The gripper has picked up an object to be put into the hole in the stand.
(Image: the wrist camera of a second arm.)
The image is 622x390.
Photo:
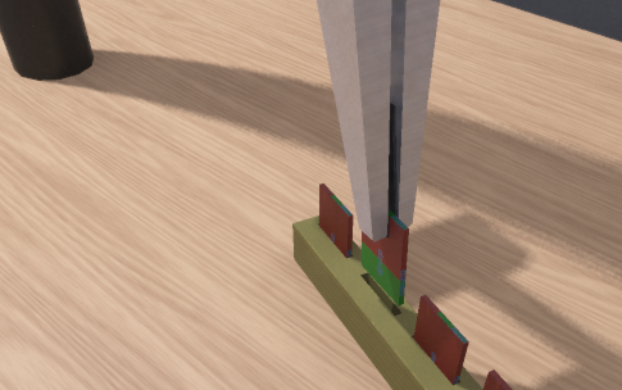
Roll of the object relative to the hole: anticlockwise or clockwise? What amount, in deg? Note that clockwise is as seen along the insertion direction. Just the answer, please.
1° anticlockwise

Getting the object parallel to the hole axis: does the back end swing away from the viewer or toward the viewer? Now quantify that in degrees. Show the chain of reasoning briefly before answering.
If it were straight, the object would be seen about 49° from end-on
It's seen about 47° from end-on
Its back end leans 49 - 47 = 2° toward the viewer, so its leading end points away from the viewer
Answer: 2° away

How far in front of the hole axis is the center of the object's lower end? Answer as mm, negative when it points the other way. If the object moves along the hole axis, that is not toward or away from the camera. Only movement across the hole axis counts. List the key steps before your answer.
Leading end at (382, 284), hole at (380, 293)
Gap along the axis ≈ 12.8 mm
Pushed straight in, it lands at (379, 311)
Its miss has a component of 17.5 px toward the viewer
Scale that way ≈ 1.85 px/mm
Offset = 17.5 / 1.85 = 9.5 mm
Answer: 9.5

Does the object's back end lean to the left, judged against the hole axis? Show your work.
Leading end at (382, 284)
20 mm back along its center line: (383, 239)
If it were straight, that would be at (386, 238)
The difference has a component of 3.0 px to the left
At about 3.09 px/mm, that's 3.0 / 3.09 = 1.0 mm
Its back end leans asin(1.0 / 20) = 3° that way, so its leading end points to the right
Answer: Yes
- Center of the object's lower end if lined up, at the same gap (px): (383, 267)
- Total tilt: 3°
